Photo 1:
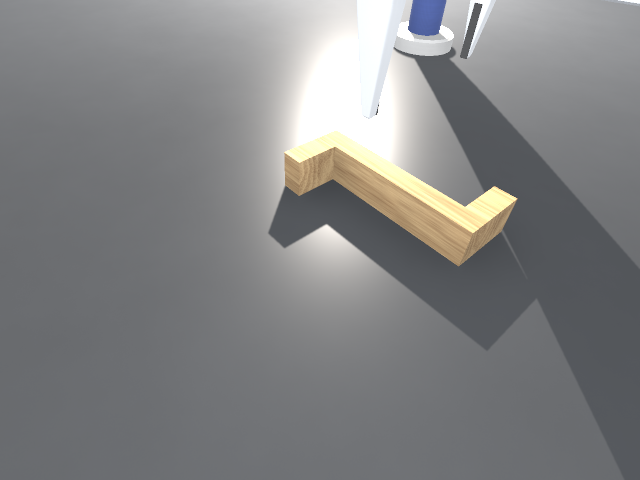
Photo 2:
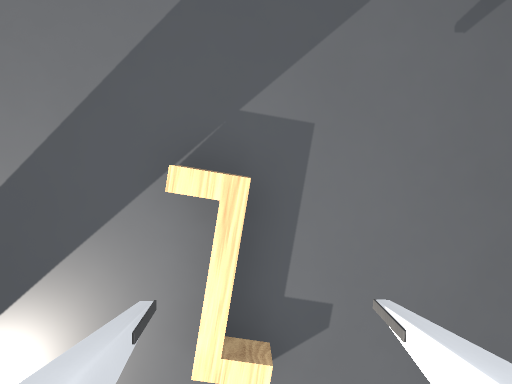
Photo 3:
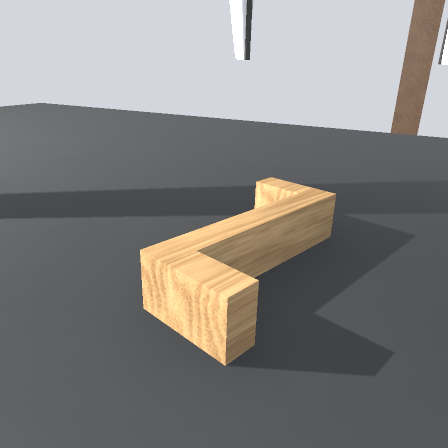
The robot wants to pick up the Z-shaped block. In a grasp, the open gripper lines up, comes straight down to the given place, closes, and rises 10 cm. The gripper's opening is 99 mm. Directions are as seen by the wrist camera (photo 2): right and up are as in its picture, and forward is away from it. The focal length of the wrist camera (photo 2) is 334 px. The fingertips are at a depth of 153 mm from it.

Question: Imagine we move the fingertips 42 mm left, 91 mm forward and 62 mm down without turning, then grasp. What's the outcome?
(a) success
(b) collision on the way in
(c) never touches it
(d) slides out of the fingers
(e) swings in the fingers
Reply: a

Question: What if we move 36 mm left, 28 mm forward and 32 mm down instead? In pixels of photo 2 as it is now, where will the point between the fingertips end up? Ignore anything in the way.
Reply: [197, 345]

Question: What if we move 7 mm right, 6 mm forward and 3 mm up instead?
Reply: [280, 294]
